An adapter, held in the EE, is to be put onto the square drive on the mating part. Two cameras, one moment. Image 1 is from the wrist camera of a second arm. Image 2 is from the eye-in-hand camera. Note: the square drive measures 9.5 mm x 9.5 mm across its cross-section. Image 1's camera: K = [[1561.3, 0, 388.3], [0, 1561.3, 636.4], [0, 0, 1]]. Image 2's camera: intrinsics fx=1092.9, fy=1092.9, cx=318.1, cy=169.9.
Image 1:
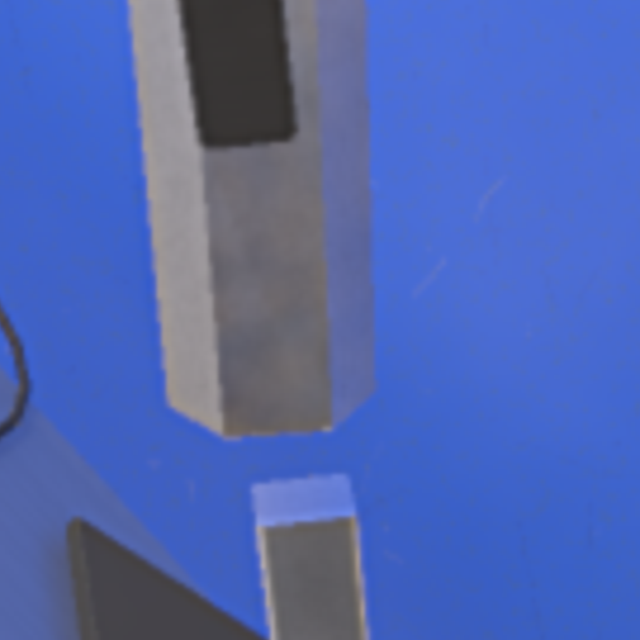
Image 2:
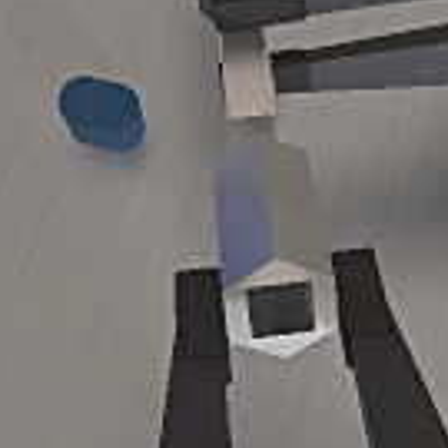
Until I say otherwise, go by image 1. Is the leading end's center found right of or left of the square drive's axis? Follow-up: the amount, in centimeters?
0.18 cm left
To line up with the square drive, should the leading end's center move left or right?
Right
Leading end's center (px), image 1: (272, 401)
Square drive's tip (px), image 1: (303, 499)
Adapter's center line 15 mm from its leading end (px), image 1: (263, 240)
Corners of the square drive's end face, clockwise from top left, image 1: (251, 484), (347, 473), (357, 515), (256, 527)
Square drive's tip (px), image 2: (256, 137)
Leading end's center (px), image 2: (261, 178)
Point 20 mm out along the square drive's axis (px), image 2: (265, 202)
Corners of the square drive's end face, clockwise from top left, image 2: (227, 119), (279, 113), (283, 155), (233, 161)
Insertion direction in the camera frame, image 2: [-0.13, -0.57, 0.81]
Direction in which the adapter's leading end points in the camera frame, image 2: [-0.12, -0.53, 0.84]
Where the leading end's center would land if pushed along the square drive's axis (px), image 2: (256, 145)
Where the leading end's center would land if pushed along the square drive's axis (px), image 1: (284, 501)
